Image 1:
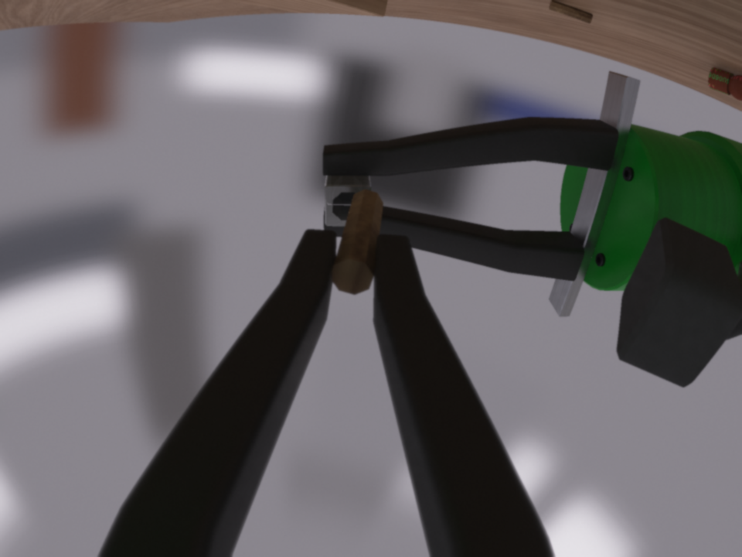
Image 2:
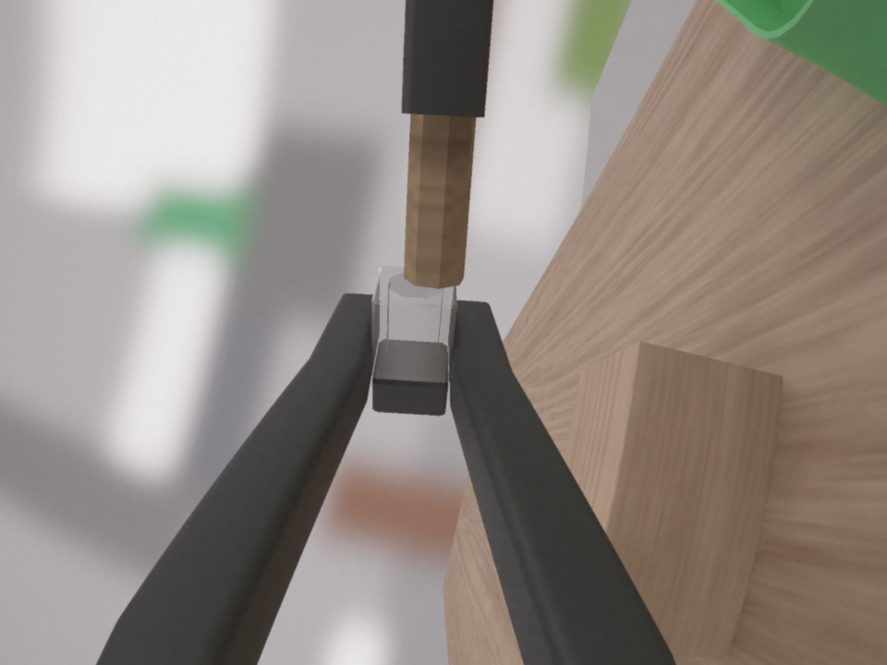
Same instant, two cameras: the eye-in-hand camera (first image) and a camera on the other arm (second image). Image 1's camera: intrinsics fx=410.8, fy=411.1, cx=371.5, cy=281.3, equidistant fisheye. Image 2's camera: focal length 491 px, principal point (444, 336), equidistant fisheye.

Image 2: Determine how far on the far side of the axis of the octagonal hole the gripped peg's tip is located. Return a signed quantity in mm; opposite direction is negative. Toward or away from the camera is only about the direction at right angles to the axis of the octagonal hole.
-5
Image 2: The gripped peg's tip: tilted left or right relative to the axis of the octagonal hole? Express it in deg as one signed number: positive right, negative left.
+1
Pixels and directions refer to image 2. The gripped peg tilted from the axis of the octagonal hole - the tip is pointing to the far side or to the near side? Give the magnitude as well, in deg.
7° to the near side
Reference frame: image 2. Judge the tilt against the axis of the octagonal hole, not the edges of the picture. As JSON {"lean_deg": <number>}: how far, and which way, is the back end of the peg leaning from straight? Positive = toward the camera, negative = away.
{"lean_deg": -7}
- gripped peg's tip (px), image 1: (367, 204)
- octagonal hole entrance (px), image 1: (347, 206)
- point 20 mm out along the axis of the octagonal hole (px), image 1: (347, 240)
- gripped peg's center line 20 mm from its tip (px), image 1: (359, 240)
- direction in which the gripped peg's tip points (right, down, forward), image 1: [0.08, -0.59, 0.81]
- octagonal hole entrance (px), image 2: (416, 284)
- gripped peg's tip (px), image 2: (434, 278)
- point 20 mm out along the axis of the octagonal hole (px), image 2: (423, 165)
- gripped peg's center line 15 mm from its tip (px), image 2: (439, 179)
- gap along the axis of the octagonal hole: 4 mm
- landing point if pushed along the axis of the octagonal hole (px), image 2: (432, 301)
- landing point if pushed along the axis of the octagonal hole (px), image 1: (366, 198)
